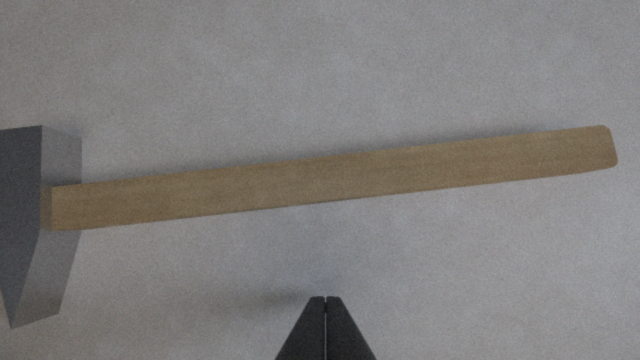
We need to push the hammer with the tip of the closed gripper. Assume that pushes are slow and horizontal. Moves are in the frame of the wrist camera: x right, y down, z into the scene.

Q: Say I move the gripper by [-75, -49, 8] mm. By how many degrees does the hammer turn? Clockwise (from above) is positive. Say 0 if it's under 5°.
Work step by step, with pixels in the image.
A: The push goes from [325, 300] to [171, 191].
In the image, it goes mostly left.
The center of mass is at [87, 201]. Projected to the push's height, it's at [94, 202].
The push's line passes above the center of mass.
Pushing left, above the center of mass, turns it counterclockwise.
Answer: -14
